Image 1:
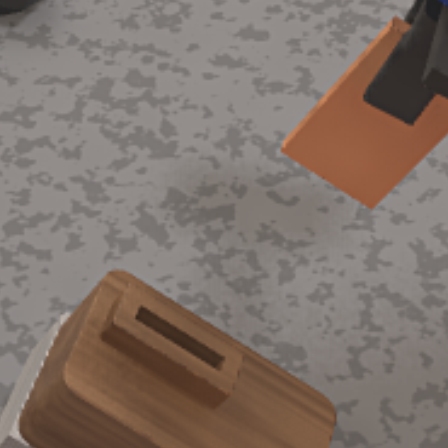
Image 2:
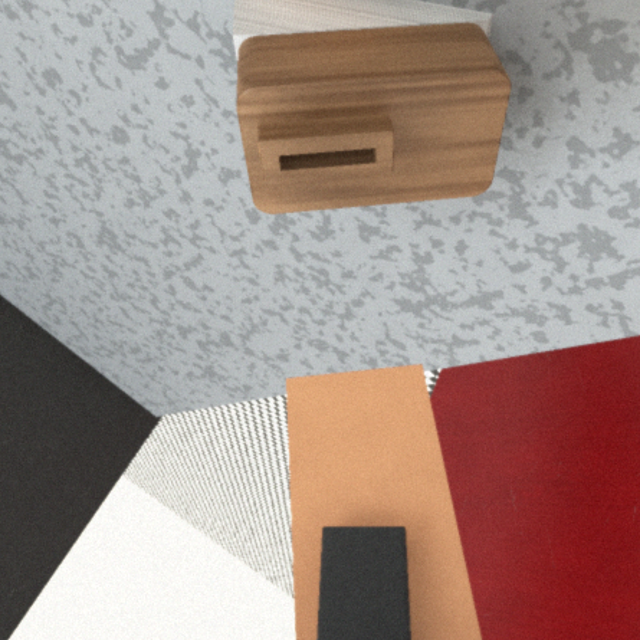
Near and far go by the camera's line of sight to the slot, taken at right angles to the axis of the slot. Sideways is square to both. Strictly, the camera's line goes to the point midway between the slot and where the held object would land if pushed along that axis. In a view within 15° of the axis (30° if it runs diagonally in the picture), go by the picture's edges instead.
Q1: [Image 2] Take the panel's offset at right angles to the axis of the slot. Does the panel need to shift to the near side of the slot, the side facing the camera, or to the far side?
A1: far
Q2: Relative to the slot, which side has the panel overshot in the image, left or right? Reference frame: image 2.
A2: Left
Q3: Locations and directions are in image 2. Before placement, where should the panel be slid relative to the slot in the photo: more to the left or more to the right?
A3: It should be slid more to the right.
